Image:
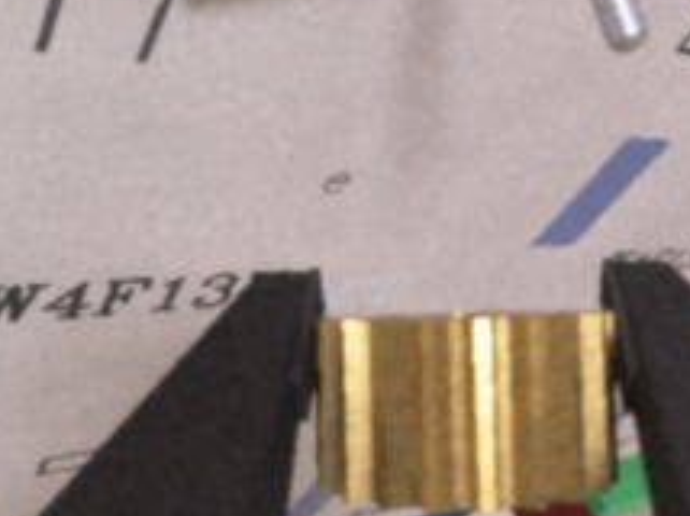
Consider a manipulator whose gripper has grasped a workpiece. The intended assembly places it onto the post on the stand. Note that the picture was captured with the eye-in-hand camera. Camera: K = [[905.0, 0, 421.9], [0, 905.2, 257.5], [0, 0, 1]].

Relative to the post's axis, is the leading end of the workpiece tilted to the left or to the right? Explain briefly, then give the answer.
Leading end at [462, 315]
10 mm back along its center line: [464, 403]
If it were straight, that would be at [490, 398]
The difference has a component of 25.4 px to the left
At about 8.67 px/mm, that's 25.4 / 8.67 = 2.9 mm
Its back end leans asin(2.9 / 10) = 17° that way, so its leading end points to the right
Answer: Right
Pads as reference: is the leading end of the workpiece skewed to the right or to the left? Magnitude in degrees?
0 degrees
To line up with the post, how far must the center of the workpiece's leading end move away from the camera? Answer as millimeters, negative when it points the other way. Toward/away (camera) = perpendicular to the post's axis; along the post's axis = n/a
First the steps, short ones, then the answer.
Leading end at [462, 315], post at [631, 47]
Gap along the axis ≈ 26.2 mm
Pushed straight on, it lands at [389, 101]
Its miss has a component of 35.7 px nearer to the camera
Scale that way ≈ 1.81 px/mm
Offset = 35.7 / 1.81 = 19.7 mm
Answer: +19.7
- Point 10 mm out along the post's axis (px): [656, 118]
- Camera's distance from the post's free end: 12.6 cm
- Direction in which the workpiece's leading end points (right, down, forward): [-0.03, -1.00, 0.04]
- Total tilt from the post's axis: 17 degrees
